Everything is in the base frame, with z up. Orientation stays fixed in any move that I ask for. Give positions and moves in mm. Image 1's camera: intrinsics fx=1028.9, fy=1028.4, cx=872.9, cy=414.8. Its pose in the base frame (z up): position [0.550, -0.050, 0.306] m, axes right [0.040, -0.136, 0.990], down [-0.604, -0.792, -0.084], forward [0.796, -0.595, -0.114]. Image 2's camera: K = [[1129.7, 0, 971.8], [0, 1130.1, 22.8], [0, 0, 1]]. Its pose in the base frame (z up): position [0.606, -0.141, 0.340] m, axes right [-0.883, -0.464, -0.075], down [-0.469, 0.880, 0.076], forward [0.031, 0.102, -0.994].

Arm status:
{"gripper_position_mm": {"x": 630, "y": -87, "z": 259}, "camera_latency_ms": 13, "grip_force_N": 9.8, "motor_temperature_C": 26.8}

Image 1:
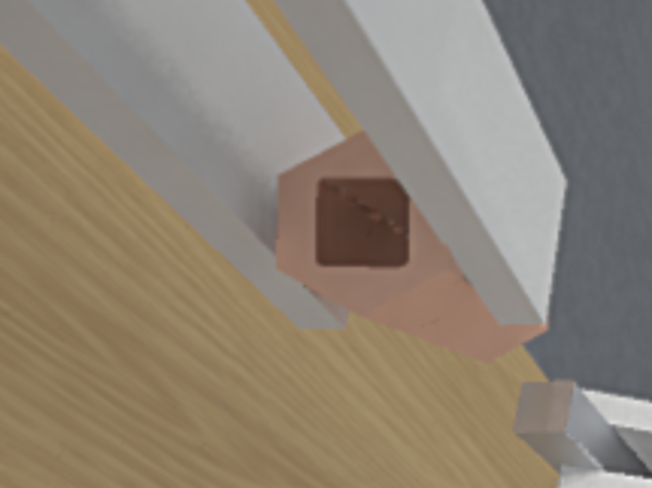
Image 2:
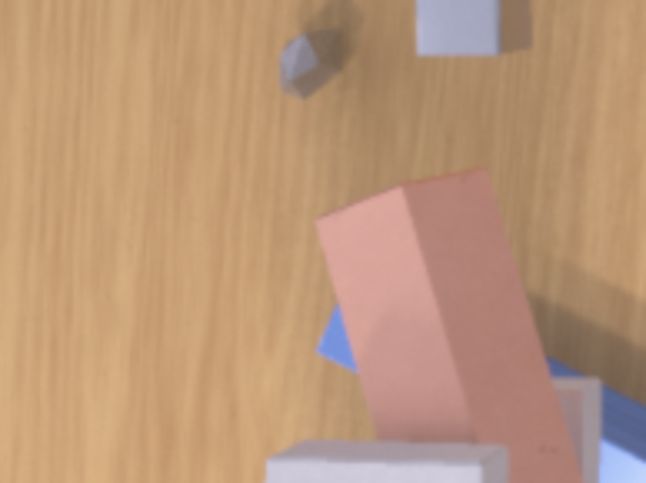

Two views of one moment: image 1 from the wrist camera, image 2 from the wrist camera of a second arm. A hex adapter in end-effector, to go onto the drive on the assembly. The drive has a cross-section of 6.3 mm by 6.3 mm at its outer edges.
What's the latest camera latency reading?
13 ms

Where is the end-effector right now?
{"x": 630, "y": -87, "z": 259}

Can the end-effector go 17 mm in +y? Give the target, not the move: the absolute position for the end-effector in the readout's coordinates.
{"x": 630, "y": -70, "z": 259}
